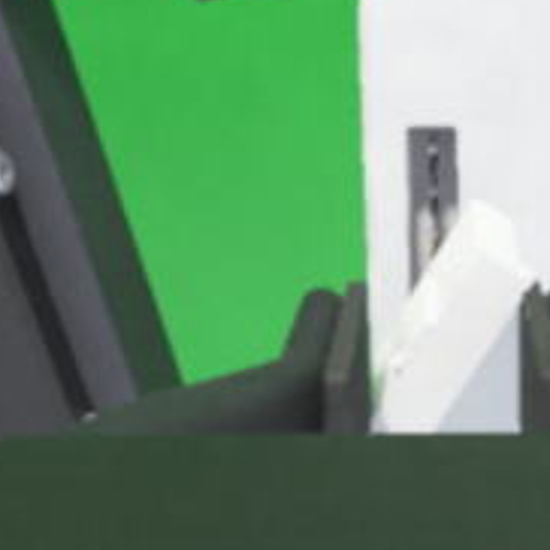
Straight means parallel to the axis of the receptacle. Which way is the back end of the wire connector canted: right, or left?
It's canted right.
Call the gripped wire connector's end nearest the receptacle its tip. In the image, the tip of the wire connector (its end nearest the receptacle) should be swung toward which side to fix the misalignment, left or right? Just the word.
right
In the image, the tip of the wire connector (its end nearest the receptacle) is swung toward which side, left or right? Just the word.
left
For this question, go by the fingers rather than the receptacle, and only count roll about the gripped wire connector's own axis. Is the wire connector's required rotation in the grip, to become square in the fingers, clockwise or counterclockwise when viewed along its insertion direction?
Counterclockwise
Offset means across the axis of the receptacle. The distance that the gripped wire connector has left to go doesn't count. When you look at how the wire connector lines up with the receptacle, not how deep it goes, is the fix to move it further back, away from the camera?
No
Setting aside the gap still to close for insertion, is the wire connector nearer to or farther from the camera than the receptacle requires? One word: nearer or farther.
farther
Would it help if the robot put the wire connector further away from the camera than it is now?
No
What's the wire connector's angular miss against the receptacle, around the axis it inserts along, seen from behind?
32 degrees clockwise
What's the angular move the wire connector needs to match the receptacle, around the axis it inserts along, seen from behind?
32 degrees counterclockwise
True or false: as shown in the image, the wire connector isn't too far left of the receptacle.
True
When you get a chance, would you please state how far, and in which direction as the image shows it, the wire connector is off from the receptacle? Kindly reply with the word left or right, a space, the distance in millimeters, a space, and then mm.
right 2 mm
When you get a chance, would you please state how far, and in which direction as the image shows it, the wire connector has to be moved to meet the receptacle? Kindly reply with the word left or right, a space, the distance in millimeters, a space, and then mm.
left 2 mm
